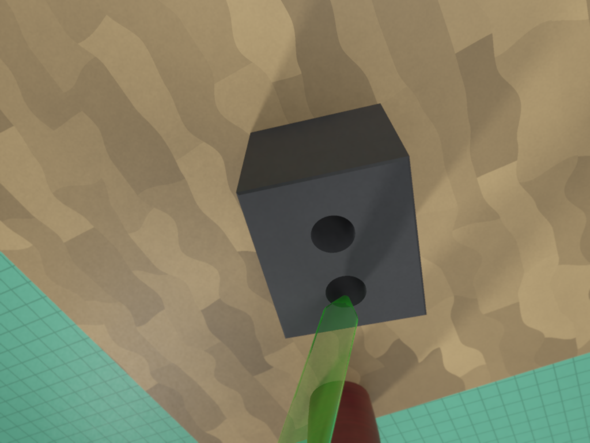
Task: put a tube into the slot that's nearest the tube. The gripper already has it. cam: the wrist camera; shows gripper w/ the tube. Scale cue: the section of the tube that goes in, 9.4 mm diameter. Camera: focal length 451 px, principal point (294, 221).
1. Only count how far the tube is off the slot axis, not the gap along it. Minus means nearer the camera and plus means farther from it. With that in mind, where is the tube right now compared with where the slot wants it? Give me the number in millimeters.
+2.0 mm
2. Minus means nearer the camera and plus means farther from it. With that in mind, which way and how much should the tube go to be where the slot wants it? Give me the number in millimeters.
-2.0 mm
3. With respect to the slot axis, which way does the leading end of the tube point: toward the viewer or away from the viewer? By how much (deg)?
away, 7°
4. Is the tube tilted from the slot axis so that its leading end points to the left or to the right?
right
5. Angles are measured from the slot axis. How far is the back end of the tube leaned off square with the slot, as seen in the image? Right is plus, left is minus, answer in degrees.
-14°
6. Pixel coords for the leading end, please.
(345, 298)
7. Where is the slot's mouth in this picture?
(345, 292)
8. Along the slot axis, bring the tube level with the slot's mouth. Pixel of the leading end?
(345, 297)
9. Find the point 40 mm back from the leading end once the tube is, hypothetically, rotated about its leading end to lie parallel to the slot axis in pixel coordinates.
(364, 430)
